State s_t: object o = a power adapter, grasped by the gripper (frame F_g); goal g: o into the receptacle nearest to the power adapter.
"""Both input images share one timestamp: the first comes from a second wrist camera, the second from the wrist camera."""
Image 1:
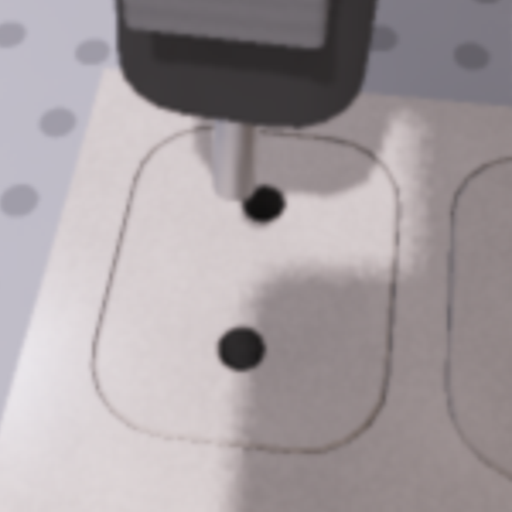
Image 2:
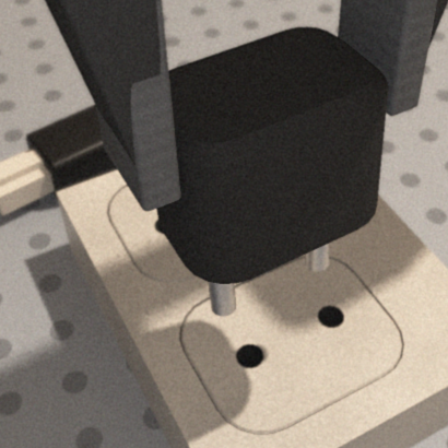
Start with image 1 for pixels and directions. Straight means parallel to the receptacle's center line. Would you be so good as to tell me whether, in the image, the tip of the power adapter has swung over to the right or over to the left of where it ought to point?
It has swung 4.1° over to the left.
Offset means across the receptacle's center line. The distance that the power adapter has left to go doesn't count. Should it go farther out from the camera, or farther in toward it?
Farther in toward the camera, 5.9 mm.
